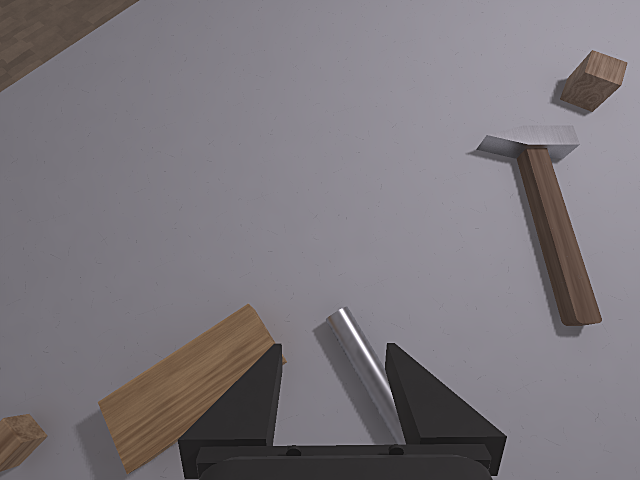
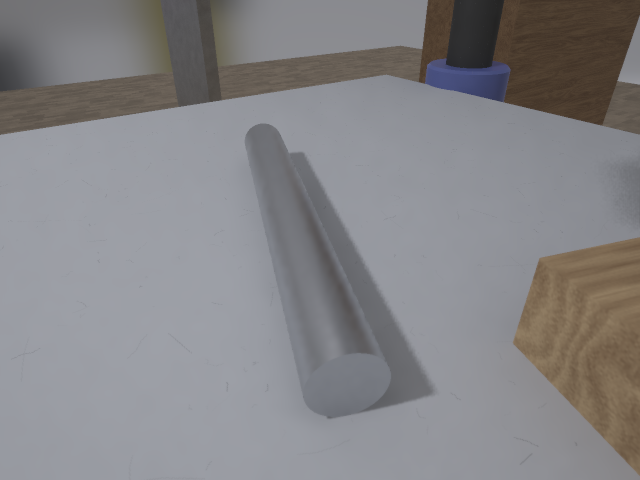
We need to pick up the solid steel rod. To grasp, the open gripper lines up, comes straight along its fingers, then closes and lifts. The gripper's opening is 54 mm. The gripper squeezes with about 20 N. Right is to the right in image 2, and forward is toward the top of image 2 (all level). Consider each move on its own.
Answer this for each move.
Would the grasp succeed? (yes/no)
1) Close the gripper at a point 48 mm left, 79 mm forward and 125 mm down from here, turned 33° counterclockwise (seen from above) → no
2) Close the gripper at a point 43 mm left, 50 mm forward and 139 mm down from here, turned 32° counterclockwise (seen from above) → yes
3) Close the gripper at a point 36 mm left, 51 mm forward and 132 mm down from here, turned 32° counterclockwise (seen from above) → yes
